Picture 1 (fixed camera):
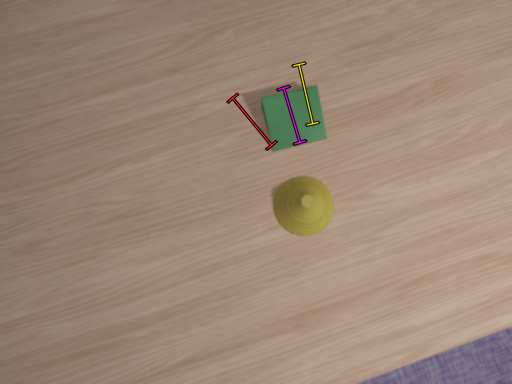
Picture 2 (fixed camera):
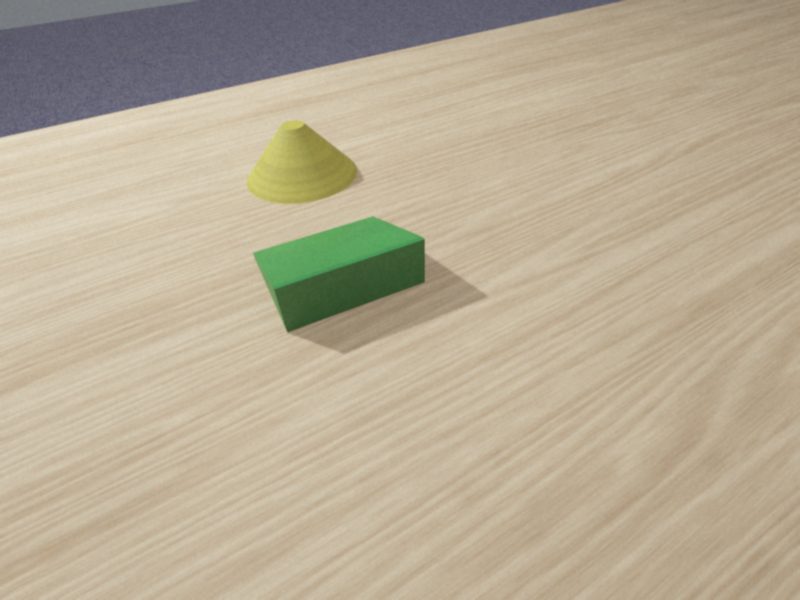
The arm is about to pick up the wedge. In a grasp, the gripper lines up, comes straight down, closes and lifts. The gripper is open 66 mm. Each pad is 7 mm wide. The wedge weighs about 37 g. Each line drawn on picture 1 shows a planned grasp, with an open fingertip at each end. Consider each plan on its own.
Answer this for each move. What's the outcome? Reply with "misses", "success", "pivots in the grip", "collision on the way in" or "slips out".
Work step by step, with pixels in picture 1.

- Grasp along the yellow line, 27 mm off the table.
Open fingertips: (299, 64) and (312, 123)
Way in: clear.
Between the pads: nothing. They close 5 mm short of it.
Answer: misses

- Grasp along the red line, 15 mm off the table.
Open fingertips: (232, 98) and (271, 145)
Way in: clear.
Between the pads: nothing. They close 9 mm short of it.
Answer: misses
